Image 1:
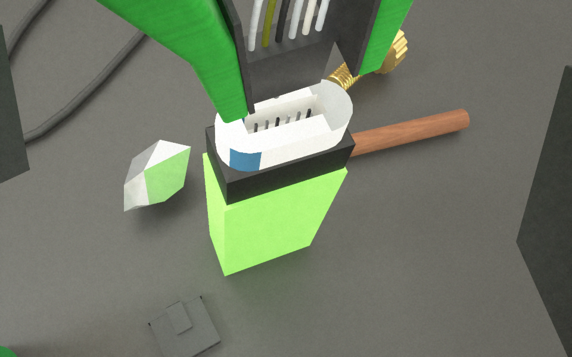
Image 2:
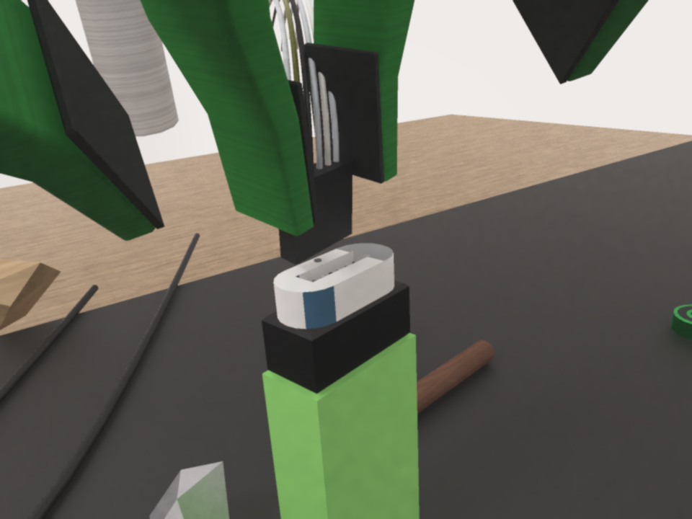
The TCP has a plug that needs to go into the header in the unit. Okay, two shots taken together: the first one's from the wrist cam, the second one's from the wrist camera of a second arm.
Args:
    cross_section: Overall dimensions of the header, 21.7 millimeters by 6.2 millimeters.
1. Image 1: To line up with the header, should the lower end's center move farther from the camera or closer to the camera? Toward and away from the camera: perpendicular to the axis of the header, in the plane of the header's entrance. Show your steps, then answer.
Image 1: lower end at (277, 86), header at (284, 113)
Image 2: lower end at (317, 246), header at (334, 265)
Let g be the gap along the axis, d the offset away from image 1's camera, and s the offset to the right in image 1
s ≈ -2.8 mm
In image 1 it looks 6.4 mm out along the axis: 0.59 g + 0.81 d + 0.02 s = 6.4
In image 2 it looks 5.3 mm out along the axis: 0.93 g + 0.35 d + 0.09 s = 5.3
Solving: g = 4.1 mm, d = 5.0 mm
Answer: closer

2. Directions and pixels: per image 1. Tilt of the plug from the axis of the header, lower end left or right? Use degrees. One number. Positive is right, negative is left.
0

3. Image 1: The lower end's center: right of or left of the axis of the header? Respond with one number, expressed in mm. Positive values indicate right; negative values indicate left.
-2.8

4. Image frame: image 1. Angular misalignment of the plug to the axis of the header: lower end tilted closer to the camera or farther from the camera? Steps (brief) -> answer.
Lower end at (277, 86)
20 mm back along its center line: (284, 41)
If it were straight, that would be at (287, 26)
The difference has a component of 13.9 px closer to the camera
At about 3.49 px/mm, that's 13.9 / 3.49 = 4.0 mm
Its tail end leans asin(4.0 / 20) = 12° that way, so its lower end points farther from the camera
Answer: farther
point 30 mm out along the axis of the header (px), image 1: (301, 24)
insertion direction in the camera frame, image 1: [-0.12, 0.45, 0.88]
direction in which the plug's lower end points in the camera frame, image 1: [-0.09, 0.27, 0.96]
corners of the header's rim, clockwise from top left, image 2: (294, 276), (353, 250), (370, 255), (312, 282)
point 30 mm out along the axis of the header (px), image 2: (325, 148)
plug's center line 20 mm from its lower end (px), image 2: (315, 174)
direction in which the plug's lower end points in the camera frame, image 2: [0.00, 0.85, 0.53]
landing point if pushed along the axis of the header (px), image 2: (318, 261)
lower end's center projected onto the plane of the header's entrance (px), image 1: (276, 96)

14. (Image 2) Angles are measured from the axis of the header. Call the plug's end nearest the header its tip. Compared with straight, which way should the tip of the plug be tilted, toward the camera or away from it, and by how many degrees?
Toward the camera, 11°

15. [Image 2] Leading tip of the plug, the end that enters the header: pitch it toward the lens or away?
Toward the lens

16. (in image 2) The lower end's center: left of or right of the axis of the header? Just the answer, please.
left

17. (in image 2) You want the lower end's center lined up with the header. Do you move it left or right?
right
